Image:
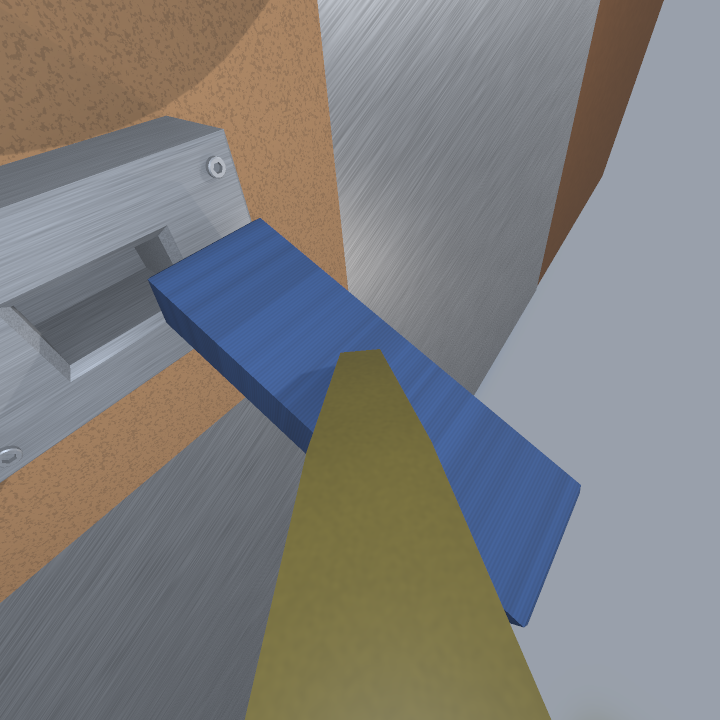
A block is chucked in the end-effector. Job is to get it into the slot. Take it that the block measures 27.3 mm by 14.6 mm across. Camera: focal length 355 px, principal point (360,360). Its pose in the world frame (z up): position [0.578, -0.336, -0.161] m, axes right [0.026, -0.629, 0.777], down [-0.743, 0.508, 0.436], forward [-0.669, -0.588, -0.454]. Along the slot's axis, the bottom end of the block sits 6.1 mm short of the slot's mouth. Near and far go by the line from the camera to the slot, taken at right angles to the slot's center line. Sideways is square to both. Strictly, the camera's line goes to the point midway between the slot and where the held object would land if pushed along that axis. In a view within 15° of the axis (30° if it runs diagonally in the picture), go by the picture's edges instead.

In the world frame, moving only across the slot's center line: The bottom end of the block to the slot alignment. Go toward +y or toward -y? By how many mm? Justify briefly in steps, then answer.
Move toward the bottom of the picture ≈ 16.7 mm, along [-0.56, 0.83, 0.00]
Move further from the camera ≈ -7.5 mm, along [-0.83, -0.56, 0.00]
y: 16.7 × 0.83 + -7.5 × -0.56 = 18.1 mm
Answer: +y, 18.1 mm
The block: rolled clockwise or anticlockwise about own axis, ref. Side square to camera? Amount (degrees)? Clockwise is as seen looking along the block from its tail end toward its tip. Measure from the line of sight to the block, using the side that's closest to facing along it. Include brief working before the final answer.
Across its tip, its midline runs from (158,297) to (254,241)
Square to the camera, that would run from (170,309) to (250,226)
So it's rolled about 25° clockwise
Answer: clockwise, 25°
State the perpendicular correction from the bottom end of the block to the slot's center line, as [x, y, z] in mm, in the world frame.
[-3.1, 18.1, 0.0]
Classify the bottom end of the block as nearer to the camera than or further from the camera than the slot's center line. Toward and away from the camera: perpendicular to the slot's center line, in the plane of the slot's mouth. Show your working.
Tip at (210,267), slot at (119,303)
Gap along the axis ≈ 6.1 mm
Pushed straight in, it lands at (194,258)
Its miss has a component of 34.3 px further from the camera
Scale that way ≈ 4.56 px/mm
Offset = 34.3 / 4.56 = 7.5 mm
Answer: further
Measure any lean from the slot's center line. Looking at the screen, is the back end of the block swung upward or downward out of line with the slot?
downward
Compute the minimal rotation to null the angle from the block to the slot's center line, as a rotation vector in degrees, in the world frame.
[-4, 22, 0]
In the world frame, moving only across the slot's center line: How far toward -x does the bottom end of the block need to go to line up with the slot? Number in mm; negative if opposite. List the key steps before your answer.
Move toward the bottom of the picture ≈ 16.7 mm, along [-0.56, 0.83, 0.00]
Move further from the camera ≈ -7.5 mm, along [-0.83, -0.56, 0.00]
x: 16.7 × -0.56 + -7.5 × -0.83 = -3.1 mm
Answer: 3.1
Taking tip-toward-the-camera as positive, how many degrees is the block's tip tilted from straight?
20 degrees
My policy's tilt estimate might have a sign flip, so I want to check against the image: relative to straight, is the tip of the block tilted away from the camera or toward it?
The tip is tilted toward the camera.
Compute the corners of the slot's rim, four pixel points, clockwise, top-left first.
(14,311), (163,238), (193,297), (74,369)
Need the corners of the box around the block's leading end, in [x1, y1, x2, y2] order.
[150, 220, 255, 315]
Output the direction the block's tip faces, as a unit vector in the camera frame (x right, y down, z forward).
[-0.75, -0.65, 0.14]
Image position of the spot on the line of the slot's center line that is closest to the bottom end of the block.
(133,314)
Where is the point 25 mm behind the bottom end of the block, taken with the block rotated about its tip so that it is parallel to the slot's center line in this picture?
(288,309)
